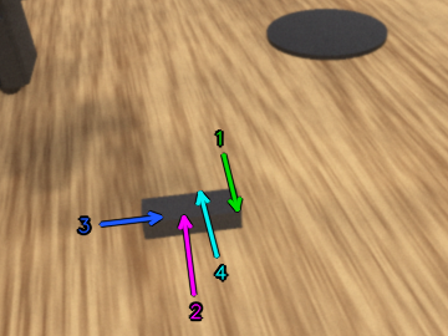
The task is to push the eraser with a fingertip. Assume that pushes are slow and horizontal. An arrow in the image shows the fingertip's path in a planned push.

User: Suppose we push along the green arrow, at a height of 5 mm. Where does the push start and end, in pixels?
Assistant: From (223, 155) to (237, 209)

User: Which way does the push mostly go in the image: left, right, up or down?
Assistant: down

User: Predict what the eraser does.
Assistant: It slides, and turns clockwise by about 40° (seen from above).
